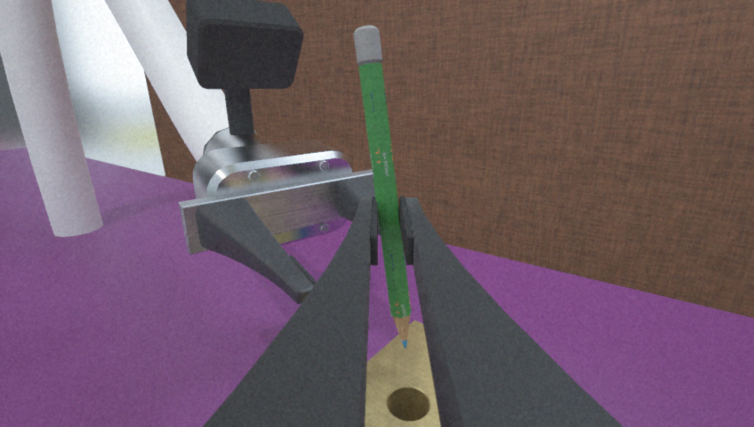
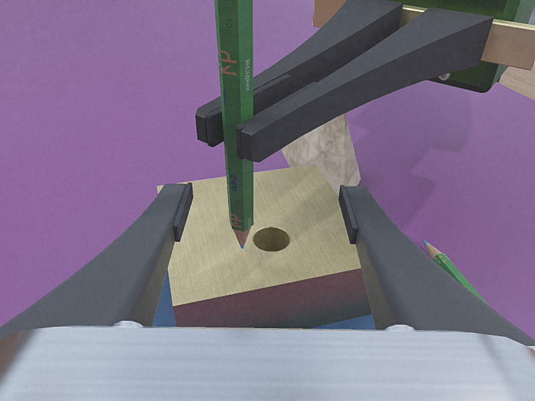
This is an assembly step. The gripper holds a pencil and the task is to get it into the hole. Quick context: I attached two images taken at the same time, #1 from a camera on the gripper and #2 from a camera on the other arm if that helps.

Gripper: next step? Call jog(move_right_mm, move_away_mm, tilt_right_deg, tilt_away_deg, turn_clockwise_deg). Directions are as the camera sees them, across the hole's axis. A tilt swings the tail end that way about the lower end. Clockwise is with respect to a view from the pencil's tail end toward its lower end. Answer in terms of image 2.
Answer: jog(10.4, 13.6, 0, 11, 0)
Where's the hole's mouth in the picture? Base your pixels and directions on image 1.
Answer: (408, 402)
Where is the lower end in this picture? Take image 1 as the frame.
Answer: (405, 347)
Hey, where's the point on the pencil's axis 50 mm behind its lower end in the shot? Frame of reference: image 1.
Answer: (388, 214)
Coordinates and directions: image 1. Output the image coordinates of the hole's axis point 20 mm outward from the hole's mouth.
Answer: (409, 352)
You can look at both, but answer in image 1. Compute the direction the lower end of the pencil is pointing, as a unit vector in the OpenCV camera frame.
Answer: [0.13, 0.97, 0.19]
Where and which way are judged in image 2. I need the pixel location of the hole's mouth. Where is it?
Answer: (271, 238)
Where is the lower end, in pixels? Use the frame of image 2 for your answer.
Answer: (242, 247)
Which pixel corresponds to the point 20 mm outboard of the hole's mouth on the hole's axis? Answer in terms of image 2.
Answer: (272, 195)
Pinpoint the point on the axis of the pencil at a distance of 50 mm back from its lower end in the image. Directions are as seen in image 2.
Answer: (238, 130)
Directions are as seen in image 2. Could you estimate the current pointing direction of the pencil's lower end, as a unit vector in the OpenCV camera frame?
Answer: [-0.02, 0.67, 0.74]
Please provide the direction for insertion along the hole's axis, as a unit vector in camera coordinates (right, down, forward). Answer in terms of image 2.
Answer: [-0.02, 0.80, 0.60]
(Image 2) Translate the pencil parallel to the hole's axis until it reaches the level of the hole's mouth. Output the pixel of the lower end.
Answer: (242, 264)
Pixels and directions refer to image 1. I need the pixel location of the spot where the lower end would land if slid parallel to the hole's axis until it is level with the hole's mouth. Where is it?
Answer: (405, 364)
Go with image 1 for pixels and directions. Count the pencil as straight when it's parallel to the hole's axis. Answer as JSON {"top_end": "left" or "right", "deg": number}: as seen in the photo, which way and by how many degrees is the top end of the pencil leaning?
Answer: {"top_end": "left", "deg": 7}
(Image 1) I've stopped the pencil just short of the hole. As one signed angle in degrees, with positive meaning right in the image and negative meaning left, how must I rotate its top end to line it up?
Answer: 7°
